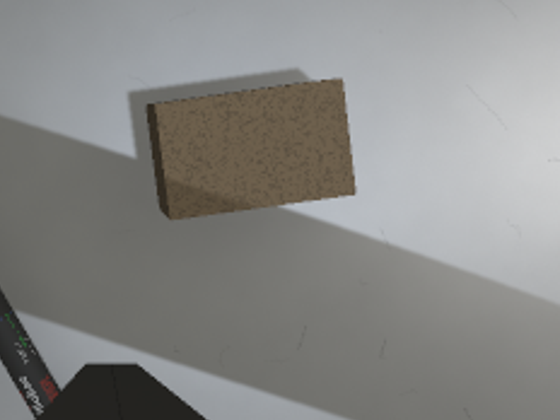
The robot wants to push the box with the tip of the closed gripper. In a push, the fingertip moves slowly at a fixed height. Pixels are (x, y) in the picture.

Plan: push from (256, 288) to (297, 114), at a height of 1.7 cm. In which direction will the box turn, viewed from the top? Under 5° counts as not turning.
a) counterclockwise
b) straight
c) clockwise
a

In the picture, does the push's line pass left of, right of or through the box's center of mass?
Right of it

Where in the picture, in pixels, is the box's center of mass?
(245, 147)

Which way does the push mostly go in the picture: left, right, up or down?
up
